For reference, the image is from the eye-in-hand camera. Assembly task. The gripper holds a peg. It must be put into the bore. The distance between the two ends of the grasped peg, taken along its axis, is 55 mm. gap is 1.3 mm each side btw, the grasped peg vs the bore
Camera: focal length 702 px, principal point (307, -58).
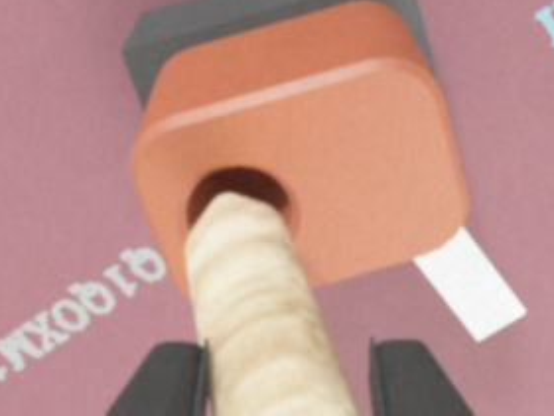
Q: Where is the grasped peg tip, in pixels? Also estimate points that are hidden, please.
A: (226, 208)
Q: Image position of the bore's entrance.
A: (238, 218)
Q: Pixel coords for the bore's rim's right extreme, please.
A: (291, 221)
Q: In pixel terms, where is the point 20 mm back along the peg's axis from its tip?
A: (249, 289)
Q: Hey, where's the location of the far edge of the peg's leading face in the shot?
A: (225, 223)
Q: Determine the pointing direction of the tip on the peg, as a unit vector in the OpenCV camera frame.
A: [-0.28, -0.25, 0.93]
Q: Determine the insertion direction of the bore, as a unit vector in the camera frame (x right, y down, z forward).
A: [-0.05, -0.24, 0.97]
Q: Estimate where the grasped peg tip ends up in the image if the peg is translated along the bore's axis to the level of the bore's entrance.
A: (227, 199)
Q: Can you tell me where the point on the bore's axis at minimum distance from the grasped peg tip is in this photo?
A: (237, 228)
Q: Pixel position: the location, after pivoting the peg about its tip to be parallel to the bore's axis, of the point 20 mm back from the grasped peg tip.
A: (218, 291)
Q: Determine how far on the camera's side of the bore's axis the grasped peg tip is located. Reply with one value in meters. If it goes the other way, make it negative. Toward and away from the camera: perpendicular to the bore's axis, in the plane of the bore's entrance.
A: +0.004
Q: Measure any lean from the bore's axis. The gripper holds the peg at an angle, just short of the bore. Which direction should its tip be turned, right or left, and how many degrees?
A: Right, 13 degrees
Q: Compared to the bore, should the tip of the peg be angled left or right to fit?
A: Right.
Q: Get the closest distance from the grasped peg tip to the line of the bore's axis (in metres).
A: 0.004 m
